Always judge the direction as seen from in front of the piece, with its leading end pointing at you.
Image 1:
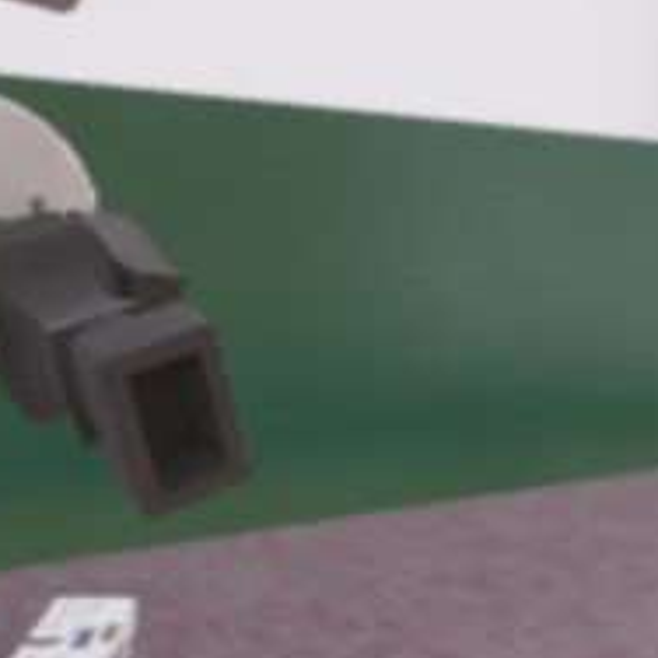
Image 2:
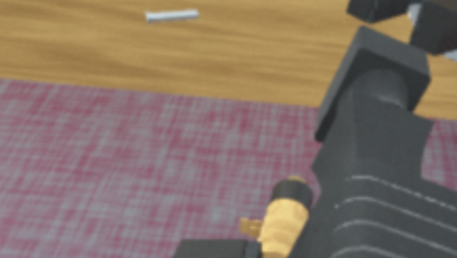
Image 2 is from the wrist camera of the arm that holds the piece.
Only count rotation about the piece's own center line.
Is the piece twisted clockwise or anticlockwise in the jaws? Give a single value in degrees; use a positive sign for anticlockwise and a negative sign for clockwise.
25
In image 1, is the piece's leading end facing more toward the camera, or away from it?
toward
